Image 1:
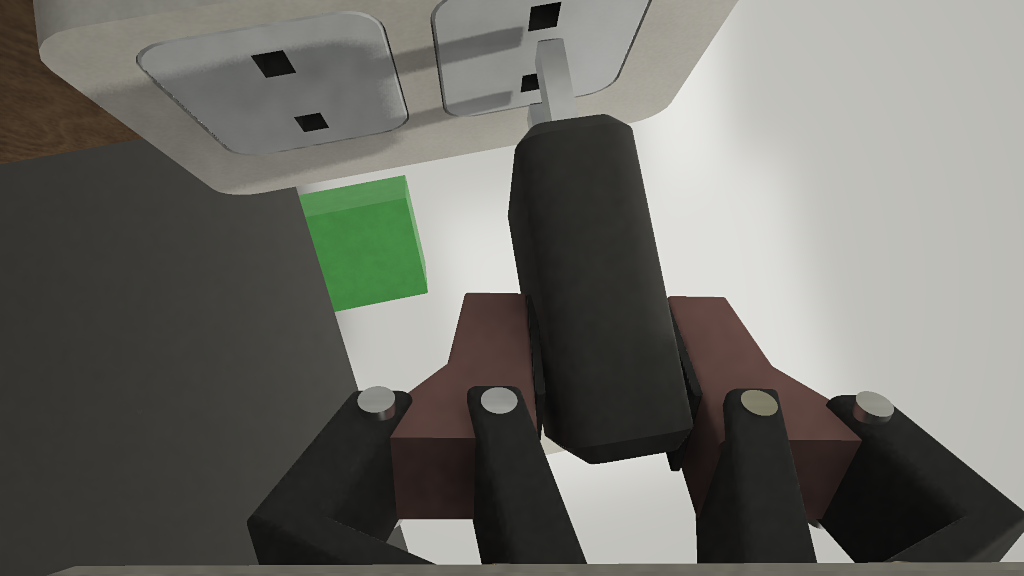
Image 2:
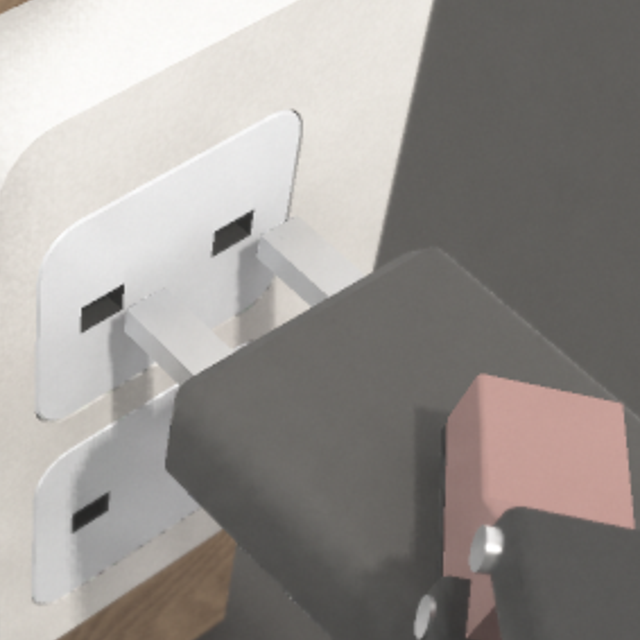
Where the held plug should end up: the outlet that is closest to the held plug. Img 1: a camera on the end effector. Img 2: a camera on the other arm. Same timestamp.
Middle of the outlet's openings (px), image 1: (538, 52)
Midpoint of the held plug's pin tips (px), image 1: (542, 81)
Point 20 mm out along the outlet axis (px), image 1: (564, 163)
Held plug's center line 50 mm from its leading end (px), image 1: (594, 364)
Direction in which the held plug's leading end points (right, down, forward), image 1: [-0.16, -0.97, 0.16]
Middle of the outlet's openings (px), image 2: (168, 270)
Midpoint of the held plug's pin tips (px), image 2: (209, 269)
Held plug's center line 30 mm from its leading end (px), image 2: (372, 421)
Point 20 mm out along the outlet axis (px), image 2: (277, 362)
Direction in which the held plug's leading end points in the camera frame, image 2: [-0.61, -0.66, 0.43]
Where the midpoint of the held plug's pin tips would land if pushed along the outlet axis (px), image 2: (192, 255)
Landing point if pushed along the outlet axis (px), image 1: (538, 63)

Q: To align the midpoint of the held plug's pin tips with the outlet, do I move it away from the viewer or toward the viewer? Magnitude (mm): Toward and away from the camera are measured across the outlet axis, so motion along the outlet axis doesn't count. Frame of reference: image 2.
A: Toward, 2.1 mm

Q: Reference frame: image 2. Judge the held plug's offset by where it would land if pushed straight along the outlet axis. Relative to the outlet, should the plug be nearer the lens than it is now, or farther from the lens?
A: Nearer

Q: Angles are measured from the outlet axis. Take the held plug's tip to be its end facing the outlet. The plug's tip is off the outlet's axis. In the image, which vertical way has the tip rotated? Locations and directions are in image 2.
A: Up

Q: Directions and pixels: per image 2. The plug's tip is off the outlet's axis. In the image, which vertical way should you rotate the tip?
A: Down

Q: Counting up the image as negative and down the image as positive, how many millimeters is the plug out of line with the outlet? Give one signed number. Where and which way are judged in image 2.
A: -3.4 mm

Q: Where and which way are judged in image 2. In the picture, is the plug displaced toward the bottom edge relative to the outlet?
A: No

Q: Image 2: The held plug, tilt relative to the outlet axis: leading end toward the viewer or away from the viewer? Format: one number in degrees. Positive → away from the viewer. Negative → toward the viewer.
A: -1.3

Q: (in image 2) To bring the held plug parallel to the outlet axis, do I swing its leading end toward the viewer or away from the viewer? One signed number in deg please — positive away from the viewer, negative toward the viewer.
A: 1.3

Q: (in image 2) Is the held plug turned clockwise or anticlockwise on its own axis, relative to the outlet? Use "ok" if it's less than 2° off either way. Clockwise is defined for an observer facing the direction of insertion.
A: ok

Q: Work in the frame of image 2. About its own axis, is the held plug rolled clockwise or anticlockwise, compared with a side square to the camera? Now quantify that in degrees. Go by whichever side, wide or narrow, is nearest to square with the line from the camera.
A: Clockwise, 35.5°

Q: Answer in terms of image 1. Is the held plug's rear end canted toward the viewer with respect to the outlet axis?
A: Yes
